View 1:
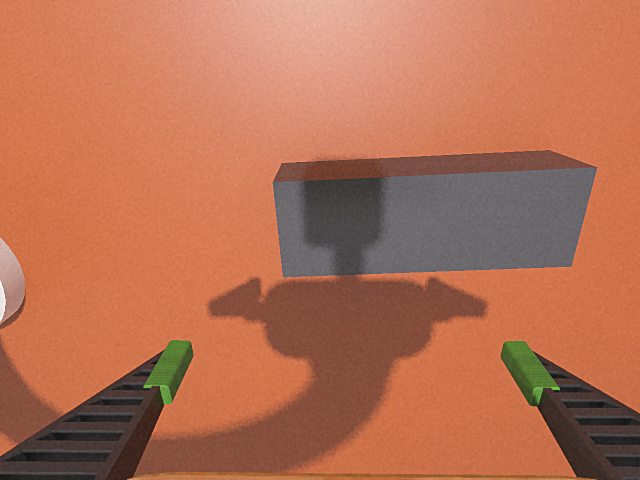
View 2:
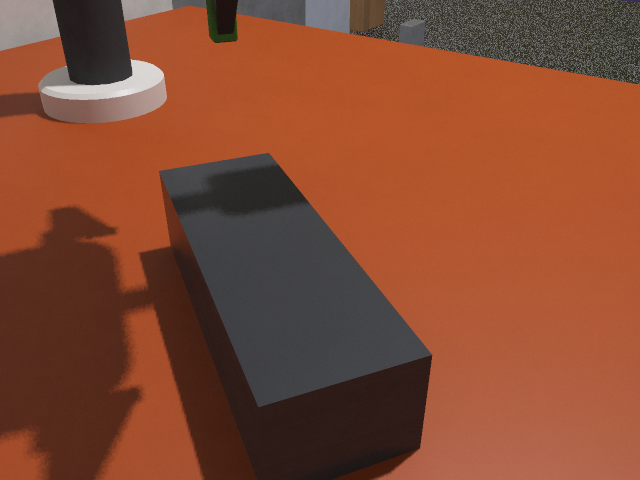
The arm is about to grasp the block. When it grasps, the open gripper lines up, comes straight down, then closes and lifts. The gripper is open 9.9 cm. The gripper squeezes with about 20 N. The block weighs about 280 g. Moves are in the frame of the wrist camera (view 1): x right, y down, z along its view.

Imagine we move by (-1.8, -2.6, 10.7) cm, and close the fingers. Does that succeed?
No.

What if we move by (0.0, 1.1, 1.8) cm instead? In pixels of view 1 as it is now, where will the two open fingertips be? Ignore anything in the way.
(209, 364) and (477, 365)

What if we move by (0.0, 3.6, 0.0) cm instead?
(193, 458) and (501, 461)

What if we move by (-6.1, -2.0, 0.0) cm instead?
(4, 286) and (310, 286)
